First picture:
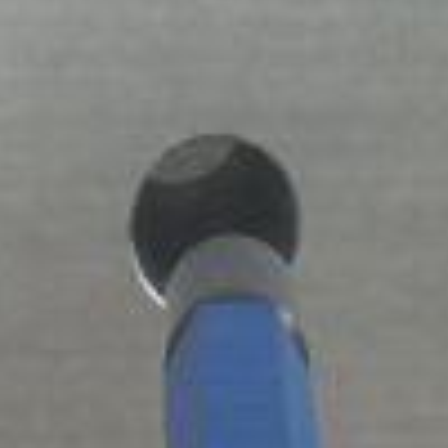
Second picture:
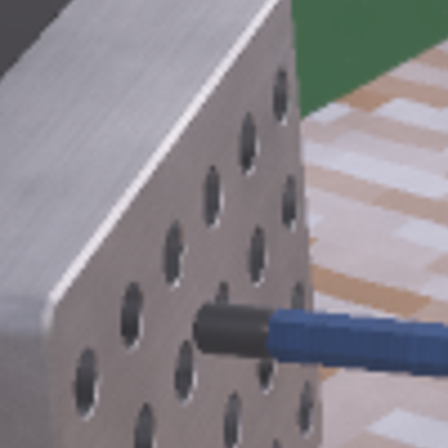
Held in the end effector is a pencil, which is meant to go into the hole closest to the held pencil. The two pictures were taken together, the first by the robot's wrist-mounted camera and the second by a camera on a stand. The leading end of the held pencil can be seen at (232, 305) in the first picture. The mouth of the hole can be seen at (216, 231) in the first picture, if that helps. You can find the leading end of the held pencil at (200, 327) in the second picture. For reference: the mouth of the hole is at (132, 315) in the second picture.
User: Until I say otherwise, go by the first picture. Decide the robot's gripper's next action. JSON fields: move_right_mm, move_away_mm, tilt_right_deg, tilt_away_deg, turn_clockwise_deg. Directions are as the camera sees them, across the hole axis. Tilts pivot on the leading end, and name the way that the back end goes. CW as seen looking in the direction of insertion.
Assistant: {"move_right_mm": 0.6, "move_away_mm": -1.3, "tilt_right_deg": 4, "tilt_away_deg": 2, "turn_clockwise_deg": 0}
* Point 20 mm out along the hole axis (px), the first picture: (243, 313)
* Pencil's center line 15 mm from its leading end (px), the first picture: (237, 372)
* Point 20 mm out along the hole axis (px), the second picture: (235, 322)
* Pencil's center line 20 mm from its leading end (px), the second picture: (302, 337)
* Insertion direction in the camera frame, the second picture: [-0.97, -0.05, 0.23]
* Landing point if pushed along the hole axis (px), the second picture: (133, 322)
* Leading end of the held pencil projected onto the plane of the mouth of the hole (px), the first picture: (214, 252)
